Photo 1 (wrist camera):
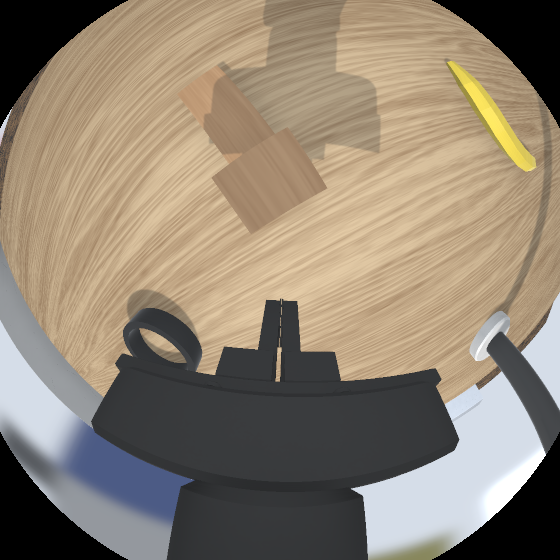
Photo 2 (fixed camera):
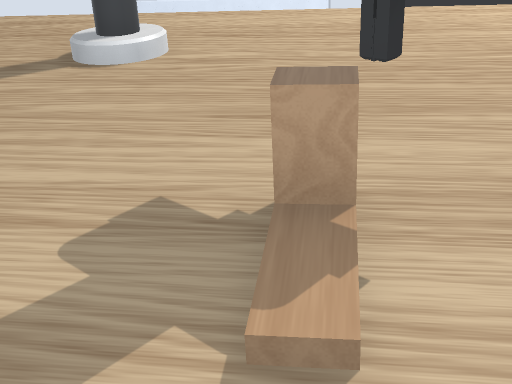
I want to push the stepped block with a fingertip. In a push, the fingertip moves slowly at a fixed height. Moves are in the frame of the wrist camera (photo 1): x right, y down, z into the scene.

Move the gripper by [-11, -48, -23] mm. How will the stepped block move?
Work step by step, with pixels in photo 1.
The push goes from [281, 309] to [254, 199].
In photo 1, it goes mostly up.
The center of mass is at [254, 154]. Projected to the push's height, it's at [241, 141].
The push's line passes through the center of mass.
Pushing up, through the center of mass, slides it with almost no turn.
Answer: It slides along with almost no turn.

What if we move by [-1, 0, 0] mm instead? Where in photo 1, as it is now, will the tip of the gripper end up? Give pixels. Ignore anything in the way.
[278, 309]

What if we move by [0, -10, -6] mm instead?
[281, 289]

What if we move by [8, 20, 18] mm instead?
[294, 337]

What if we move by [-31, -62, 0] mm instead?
[223, 193]
